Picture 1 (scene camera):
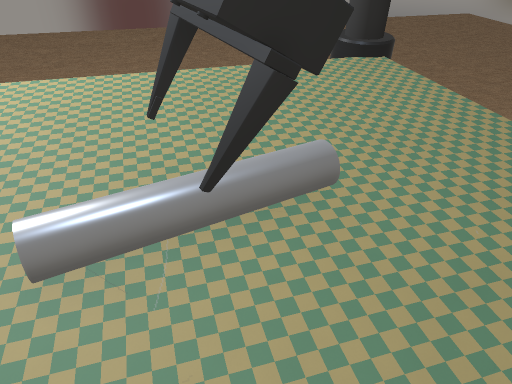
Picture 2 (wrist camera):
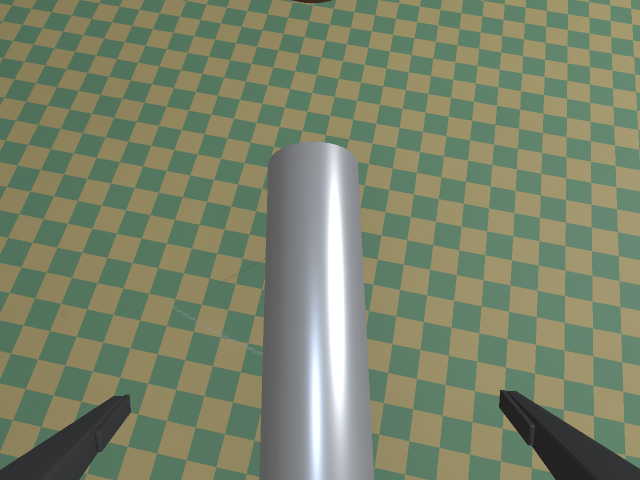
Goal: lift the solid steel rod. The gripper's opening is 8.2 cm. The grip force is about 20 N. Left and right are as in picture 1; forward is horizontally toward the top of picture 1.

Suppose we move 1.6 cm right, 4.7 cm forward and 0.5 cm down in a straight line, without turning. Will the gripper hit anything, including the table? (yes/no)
no
